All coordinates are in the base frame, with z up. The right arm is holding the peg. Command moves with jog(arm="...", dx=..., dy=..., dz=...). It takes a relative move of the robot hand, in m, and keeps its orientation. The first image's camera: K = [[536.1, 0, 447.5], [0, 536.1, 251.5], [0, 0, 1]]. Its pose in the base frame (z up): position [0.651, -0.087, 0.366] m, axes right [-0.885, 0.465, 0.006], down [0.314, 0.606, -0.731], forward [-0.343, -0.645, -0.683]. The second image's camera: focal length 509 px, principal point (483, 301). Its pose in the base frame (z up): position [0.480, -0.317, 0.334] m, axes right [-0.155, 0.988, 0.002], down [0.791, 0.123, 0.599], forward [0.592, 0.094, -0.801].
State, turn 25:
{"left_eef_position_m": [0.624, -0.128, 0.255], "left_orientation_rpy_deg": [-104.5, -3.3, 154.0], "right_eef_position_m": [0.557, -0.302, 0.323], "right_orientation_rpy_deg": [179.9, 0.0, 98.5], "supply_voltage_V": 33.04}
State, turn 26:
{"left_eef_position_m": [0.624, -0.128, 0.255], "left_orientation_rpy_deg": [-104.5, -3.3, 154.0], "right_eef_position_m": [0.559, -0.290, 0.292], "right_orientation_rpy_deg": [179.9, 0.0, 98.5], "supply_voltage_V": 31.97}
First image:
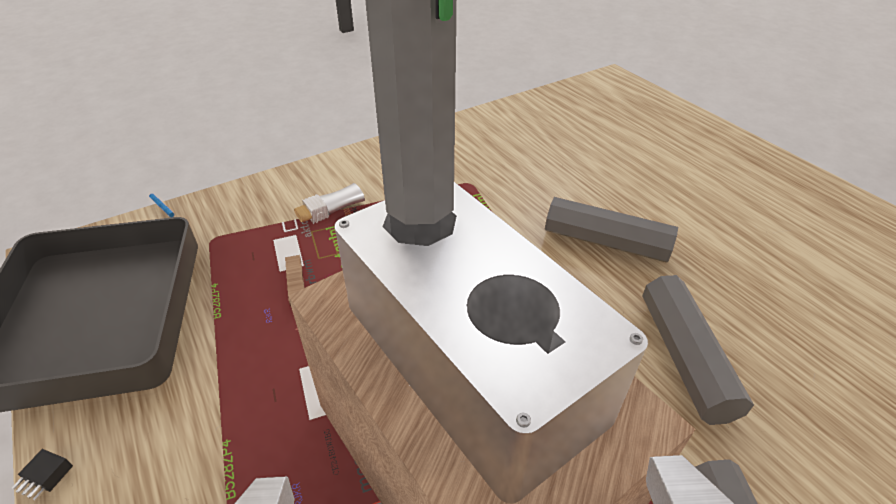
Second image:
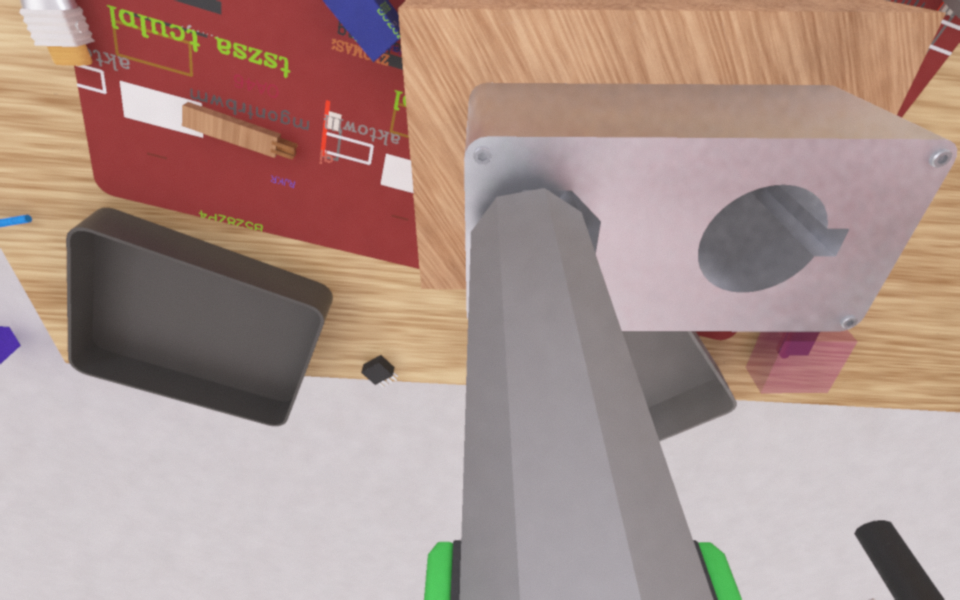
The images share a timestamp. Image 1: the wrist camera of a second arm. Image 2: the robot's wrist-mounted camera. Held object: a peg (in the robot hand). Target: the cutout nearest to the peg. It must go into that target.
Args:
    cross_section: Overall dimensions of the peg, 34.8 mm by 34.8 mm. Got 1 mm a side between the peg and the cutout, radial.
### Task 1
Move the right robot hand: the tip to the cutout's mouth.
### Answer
jog(arm="right", dx=0.003, dy=0.006, dz=-0.007)
